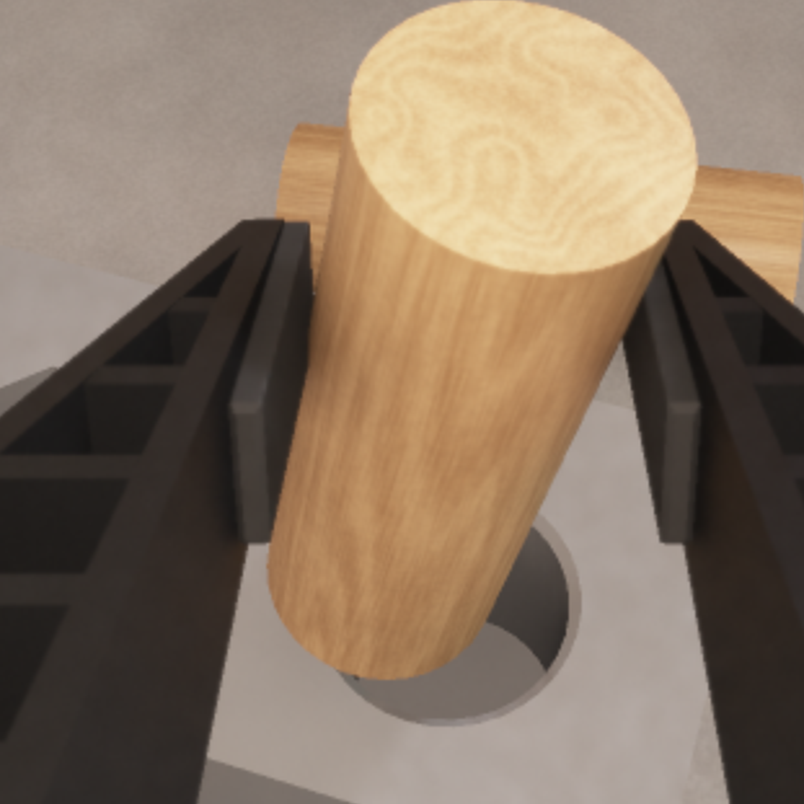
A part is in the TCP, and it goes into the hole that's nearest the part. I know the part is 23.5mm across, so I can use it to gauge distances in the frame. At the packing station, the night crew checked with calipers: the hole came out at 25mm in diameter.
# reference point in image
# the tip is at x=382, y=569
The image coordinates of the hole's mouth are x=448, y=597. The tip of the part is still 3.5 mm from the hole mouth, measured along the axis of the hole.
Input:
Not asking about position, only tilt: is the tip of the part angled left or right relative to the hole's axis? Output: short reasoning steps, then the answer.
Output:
Tip at x=382, y=569
50 mm back along its center line: x=472, y=293
If it were straight, that would be at x=349, y=287
The difference has a component of 122.3 px right
At about 13.19 px/mm, that's 122.3 / 13.19 = 9.3 mm
Its rear end leans asin(9.3 / 50) = 11° that way, so its tip points left
Answer: left

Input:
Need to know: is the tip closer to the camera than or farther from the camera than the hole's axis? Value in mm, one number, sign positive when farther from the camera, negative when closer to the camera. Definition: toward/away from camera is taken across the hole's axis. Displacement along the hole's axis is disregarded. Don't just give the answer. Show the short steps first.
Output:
Tip at x=382, y=569, hole at x=448, y=597
Gap along the axis ≈ 3.5 mm
Pushed straight in, it lands at x=384, y=584
Its miss has a component of 19.5 px farther from the camera
Scale that way ≈ 8.93 px/mm
Offset = 19.5 / 8.93 = 2.2 mm
Answer: +2.2
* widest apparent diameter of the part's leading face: 229 px
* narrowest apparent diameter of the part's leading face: 209 px
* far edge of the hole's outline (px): x=439, y=490
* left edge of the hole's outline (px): x=327, y=608
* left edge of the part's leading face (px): x=267, y=570
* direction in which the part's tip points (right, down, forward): [-0.19, 0.55, 0.81]
